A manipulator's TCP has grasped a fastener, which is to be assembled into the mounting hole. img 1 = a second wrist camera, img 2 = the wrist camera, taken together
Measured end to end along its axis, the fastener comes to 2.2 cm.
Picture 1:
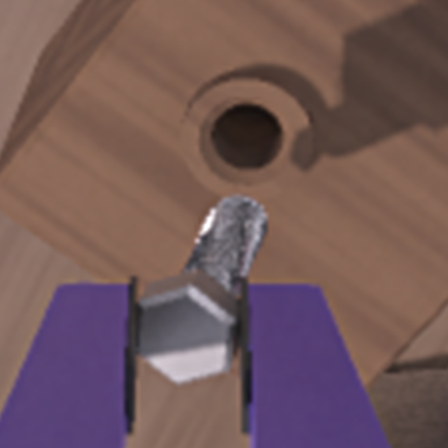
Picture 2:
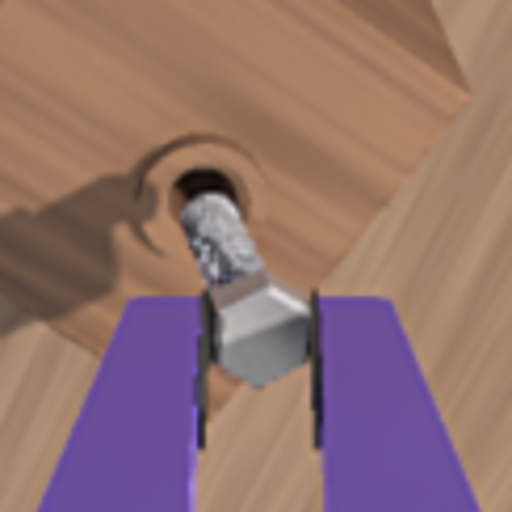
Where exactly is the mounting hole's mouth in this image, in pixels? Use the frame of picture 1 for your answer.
(246, 141)
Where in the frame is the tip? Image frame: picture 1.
(240, 220)
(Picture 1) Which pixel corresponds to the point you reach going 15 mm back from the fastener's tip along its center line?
(202, 298)
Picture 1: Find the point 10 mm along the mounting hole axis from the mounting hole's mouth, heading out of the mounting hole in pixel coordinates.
(238, 188)
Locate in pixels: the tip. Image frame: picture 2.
(208, 219)
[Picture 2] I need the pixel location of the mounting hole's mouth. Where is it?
(203, 205)
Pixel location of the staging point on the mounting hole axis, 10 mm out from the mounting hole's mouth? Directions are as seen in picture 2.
(211, 254)
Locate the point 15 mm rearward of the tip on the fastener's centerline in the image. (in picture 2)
(245, 299)
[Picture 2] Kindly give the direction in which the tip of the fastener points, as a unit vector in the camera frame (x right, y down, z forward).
[-0.21, -0.54, 0.82]
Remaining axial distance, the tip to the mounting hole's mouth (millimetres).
9.8 mm
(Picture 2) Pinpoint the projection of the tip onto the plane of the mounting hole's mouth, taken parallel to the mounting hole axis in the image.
(200, 172)
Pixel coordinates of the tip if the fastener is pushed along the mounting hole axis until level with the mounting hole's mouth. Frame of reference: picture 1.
(248, 174)
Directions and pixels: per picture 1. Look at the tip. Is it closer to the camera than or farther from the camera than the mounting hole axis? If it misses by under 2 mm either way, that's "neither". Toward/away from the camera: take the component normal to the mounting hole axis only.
farther
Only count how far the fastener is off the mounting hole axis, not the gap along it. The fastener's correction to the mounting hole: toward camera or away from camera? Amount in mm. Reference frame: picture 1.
Toward camera, 3.1 mm.
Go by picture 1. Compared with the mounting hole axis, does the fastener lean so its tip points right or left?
right
